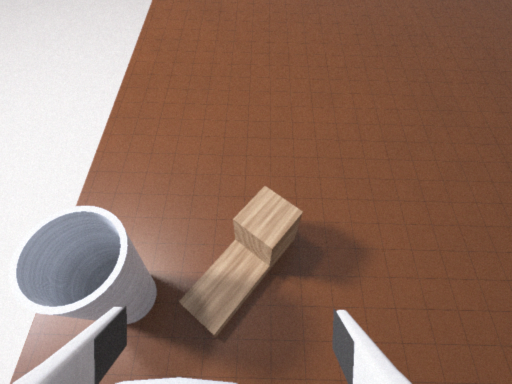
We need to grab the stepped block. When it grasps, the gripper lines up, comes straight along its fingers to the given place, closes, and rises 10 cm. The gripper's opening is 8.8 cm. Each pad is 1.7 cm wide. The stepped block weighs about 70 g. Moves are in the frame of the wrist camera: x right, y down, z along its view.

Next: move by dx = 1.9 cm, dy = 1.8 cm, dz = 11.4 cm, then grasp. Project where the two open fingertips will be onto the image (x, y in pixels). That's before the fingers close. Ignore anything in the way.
[211, 285] and [321, 287]

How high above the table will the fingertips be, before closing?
1.6 cm

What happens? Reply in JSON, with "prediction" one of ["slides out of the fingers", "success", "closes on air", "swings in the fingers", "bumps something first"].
{"prediction": "bumps something first"}

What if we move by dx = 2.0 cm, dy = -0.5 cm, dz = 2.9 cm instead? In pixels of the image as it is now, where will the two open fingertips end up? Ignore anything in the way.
[188, 291] and [356, 293]

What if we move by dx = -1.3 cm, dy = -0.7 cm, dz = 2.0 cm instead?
[117, 293] and [296, 296]
